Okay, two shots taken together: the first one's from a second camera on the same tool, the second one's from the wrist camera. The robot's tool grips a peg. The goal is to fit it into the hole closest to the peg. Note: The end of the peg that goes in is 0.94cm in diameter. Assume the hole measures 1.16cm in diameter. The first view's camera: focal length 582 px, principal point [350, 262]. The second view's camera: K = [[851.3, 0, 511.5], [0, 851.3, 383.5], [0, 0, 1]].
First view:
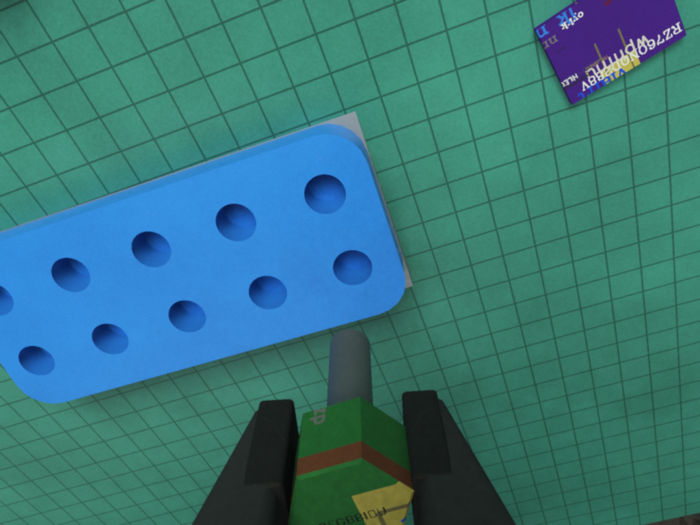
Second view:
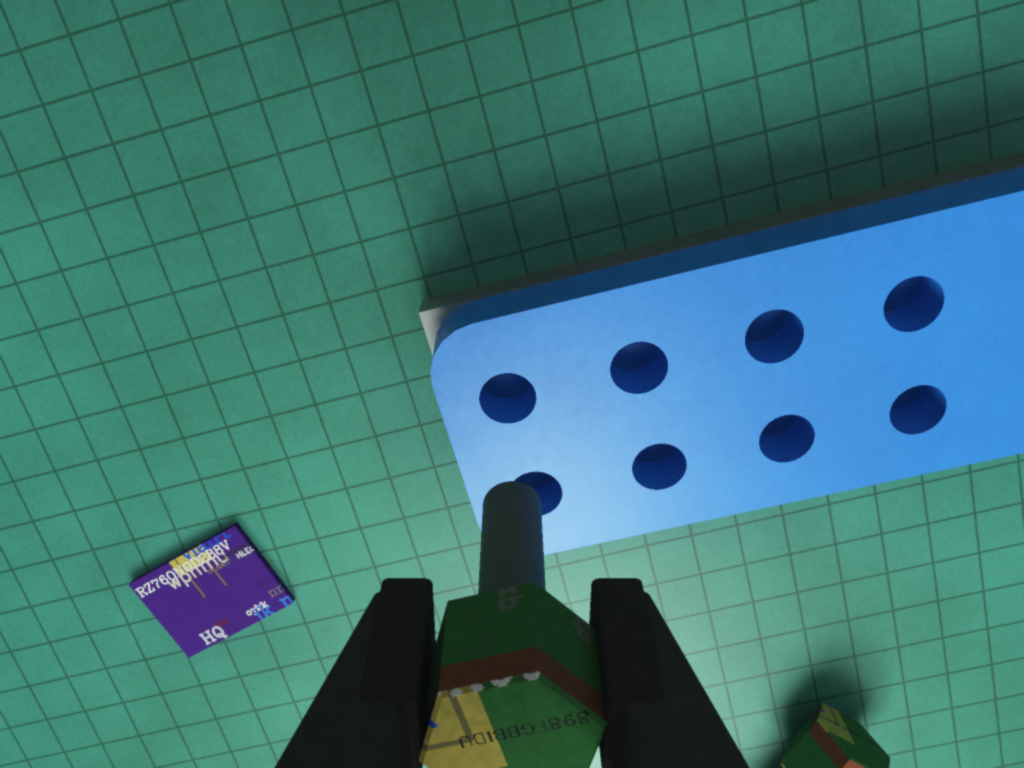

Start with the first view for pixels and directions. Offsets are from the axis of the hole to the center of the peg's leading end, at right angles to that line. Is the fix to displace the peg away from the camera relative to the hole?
No
